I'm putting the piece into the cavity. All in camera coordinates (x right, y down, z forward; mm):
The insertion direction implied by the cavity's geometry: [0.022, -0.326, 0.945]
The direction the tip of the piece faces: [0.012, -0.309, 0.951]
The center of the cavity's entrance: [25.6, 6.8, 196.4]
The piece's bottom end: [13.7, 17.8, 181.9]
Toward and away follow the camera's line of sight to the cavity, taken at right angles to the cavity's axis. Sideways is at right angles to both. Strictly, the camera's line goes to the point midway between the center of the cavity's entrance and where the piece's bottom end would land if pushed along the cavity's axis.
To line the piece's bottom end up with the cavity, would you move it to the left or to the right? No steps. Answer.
Right

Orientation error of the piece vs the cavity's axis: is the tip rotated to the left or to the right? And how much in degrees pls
Left, 0.8°

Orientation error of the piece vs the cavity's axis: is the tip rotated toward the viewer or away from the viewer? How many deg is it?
Away, 0.8°

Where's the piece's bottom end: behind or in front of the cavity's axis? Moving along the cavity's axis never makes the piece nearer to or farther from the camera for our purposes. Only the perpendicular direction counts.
Behind
